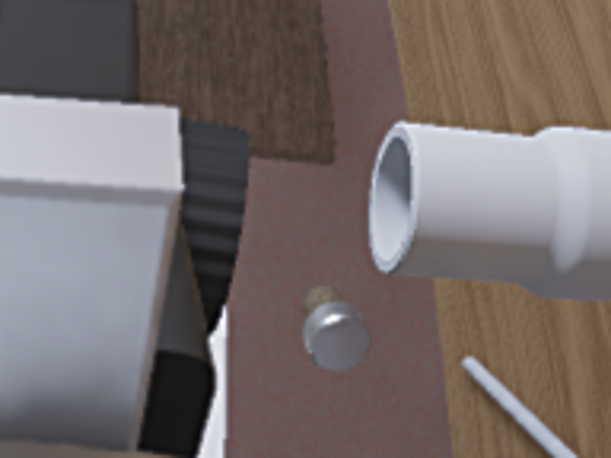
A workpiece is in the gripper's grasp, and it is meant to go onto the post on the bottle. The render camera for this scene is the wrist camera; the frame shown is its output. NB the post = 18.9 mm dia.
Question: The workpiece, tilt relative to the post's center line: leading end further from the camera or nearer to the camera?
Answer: Nearer
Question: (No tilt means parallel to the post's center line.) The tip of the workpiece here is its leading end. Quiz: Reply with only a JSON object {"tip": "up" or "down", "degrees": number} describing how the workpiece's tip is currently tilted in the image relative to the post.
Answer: {"tip": "down", "degrees": 4}
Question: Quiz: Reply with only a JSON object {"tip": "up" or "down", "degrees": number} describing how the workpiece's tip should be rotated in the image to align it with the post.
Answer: {"tip": "up", "degrees": 4}
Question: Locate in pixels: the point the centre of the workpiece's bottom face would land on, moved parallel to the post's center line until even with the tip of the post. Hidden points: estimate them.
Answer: x=401, y=247
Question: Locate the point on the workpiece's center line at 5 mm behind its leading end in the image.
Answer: x=184, y=225
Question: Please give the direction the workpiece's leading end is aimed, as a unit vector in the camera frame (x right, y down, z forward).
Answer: [0.99, 0.17, -0.01]
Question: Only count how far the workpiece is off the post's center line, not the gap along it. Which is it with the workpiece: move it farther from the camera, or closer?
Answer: Move it farther from the camera, 5.8 mm.
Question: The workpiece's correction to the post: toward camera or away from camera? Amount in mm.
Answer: Away from camera, 5.8 mm.
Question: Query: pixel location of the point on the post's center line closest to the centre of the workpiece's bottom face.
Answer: x=226, y=182
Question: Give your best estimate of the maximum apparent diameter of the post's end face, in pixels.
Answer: 152 px
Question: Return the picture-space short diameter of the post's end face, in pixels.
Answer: 46 px
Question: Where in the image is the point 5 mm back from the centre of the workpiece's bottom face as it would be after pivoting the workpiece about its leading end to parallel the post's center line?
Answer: x=184, y=228
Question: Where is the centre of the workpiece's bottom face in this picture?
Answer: x=228, y=232
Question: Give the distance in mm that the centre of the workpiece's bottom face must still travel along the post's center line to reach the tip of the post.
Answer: 20.8 mm
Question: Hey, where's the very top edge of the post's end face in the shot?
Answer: x=397, y=122
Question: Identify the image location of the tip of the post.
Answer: x=391, y=198
